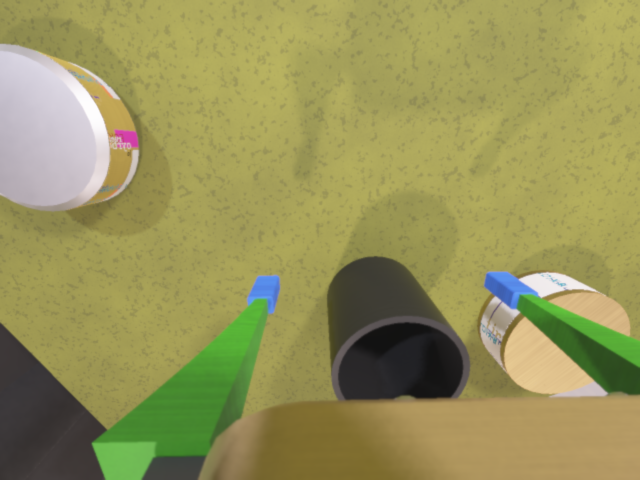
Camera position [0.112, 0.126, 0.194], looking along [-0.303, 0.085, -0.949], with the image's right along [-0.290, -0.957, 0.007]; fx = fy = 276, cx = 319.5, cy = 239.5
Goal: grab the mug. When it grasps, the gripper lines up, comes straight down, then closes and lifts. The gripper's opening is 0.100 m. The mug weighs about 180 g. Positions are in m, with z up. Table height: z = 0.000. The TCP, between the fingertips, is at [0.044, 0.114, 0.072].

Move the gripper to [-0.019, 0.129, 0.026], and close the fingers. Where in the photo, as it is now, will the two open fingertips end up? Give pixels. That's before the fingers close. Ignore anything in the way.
[297, 333] and [436, 331]

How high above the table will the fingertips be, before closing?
0.026 m

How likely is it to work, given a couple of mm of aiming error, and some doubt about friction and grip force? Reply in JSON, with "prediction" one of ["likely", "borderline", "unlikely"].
{"prediction": "likely"}

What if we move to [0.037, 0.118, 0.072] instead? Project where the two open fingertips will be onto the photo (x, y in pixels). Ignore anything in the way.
[276, 297] and [477, 294]

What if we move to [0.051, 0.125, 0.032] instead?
[266, 248] and [427, 245]

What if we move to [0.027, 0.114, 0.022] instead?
[297, 270] and [445, 268]

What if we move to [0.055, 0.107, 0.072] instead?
[286, 259] and [496, 256]

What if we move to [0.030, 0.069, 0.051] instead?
[367, 266] and [545, 263]

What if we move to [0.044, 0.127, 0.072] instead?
[255, 289] and [458, 286]

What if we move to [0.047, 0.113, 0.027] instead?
[288, 245] and [444, 243]
